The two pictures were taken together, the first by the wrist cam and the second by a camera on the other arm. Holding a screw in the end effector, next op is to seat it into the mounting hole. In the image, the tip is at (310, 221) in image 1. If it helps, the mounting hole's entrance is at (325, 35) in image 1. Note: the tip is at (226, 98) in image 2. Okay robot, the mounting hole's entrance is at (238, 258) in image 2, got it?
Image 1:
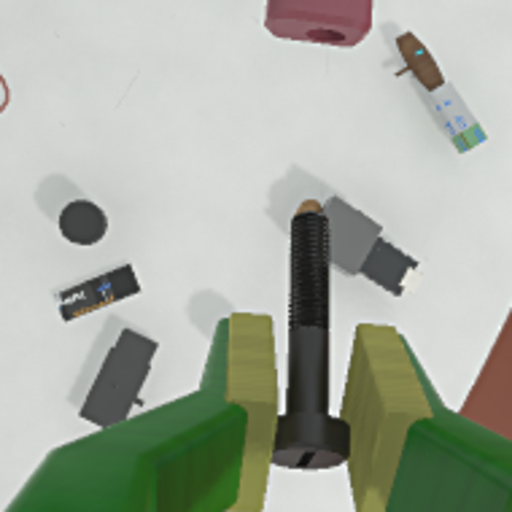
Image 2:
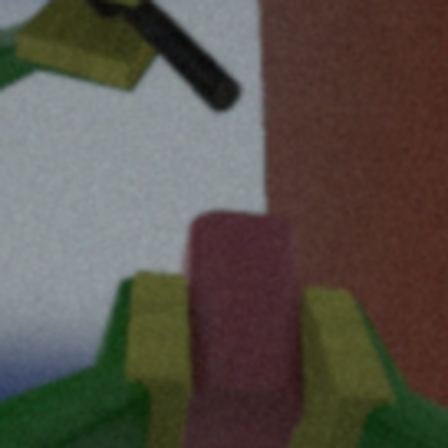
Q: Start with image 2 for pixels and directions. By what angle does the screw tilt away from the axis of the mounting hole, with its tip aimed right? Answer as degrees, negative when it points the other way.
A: 33
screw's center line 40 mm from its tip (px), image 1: (307, 408)
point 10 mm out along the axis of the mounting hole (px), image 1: (322, 80)
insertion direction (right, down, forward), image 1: [0.10, -0.98, -0.17]
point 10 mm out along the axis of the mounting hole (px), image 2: (237, 212)
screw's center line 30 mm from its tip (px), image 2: (149, 19)
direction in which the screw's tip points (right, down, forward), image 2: [0.47, 0.73, -0.50]
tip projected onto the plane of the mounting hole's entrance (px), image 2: (227, 258)
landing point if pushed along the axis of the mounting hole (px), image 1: (327, 33)
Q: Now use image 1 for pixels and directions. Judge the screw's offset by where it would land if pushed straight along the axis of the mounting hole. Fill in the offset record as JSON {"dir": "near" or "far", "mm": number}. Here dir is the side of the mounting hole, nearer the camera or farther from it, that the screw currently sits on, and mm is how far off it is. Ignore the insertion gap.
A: {"dir": "near", "mm": 1.6}
